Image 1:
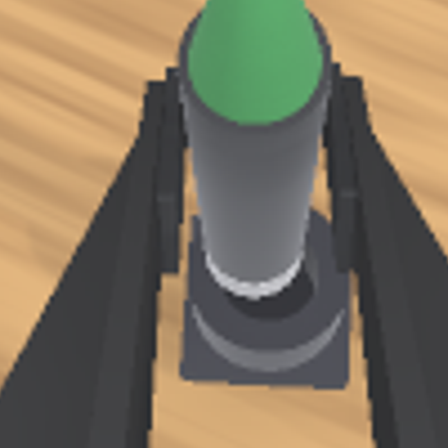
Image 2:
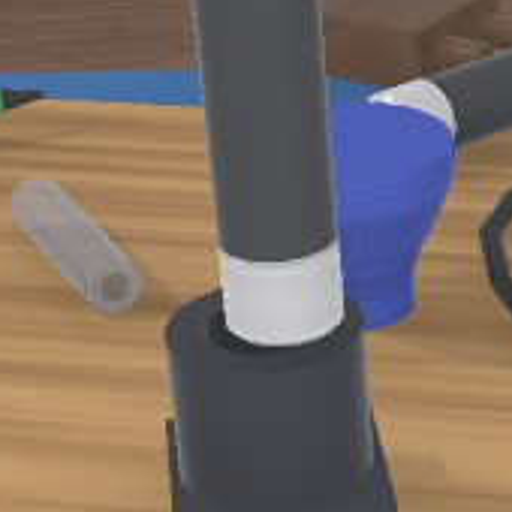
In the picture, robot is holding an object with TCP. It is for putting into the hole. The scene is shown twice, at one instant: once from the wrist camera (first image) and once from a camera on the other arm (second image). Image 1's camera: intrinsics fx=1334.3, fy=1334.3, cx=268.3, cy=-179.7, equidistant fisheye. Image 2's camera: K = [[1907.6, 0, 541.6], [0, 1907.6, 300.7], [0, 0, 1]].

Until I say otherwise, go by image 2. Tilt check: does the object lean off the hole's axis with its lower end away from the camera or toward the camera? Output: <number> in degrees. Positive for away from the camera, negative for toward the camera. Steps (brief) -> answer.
If it were straight, the object would be seen about 62° from end-on
It's seen about 63° from end-on
Its upper end leans 63 - 62 = 1° away from the camera, so its lower end points toward the camera
So: -1
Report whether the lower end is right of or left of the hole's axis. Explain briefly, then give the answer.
Lower end at (285, 322), hole at (264, 325)
Gap along the axis ≈ 1.9 mm
Pushed straight in, it lands at (286, 333)
Its miss has a component of 21.3 px right
Scale that way ≈ 7.03 px/mm
Offset = 21.3 / 7.03 = 3.0 mm
So: Right
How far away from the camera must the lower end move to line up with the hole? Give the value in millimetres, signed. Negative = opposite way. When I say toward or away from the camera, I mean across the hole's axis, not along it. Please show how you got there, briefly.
Image 2: lower end at (285, 322), hole at (264, 325)
Image 1: lower end at (253, 251), hole at (269, 272)
Let g be the gap along the axis, d the offset away from image 2's camera, and s the offset to the right in image 2
s ≈ 3.0 mm
In image 2 it looks 0.2 mm out along the axis: 0.88 g + 0.47 d = 0.2
In image 1 it looks 3.6 mm out along the axis: 0.22 g - 0.97 d + 0.07 s = 3.6
Solving: g = 1.9 mm, d = -3.1 mm
So: 3.1
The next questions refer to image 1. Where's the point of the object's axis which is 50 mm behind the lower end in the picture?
(254, 176)
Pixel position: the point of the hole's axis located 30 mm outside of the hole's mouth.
(270, 231)
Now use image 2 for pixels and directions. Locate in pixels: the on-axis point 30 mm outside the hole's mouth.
(247, 132)
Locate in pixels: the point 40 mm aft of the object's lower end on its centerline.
(261, 55)
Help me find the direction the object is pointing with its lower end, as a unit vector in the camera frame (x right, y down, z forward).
[0.02, 0.89, 0.45]
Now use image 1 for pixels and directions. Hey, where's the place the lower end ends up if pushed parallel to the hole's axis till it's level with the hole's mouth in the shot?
(253, 254)
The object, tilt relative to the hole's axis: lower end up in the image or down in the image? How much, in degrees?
Up, 1 degree
